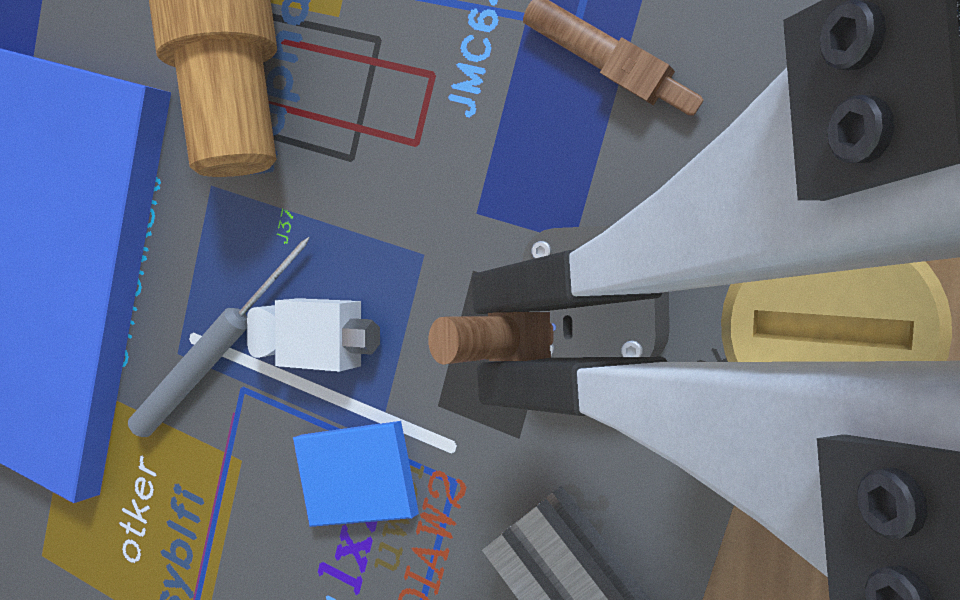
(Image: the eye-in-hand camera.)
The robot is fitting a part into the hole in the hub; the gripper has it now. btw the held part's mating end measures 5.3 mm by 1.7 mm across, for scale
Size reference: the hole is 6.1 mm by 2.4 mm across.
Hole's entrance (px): (567, 327)
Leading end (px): (550, 334)
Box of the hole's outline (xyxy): [562, 315, 572, 339]
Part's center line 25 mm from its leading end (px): (506, 336)
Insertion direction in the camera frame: [0.40, -0.06, 0.91]
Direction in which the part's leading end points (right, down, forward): [0.43, 0.02, 0.90]
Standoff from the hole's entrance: 17 mm
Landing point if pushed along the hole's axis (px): (573, 327)

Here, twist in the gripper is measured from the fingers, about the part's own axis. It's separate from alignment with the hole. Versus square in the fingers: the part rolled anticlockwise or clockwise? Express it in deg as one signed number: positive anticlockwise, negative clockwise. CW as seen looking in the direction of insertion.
-2.8

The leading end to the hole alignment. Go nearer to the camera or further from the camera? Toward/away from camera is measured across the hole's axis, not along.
Further

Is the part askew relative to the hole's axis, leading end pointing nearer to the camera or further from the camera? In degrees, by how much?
Nearer, 0.3°

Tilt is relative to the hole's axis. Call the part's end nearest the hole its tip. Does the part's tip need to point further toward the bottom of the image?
No

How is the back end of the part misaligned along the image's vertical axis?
Tilted up
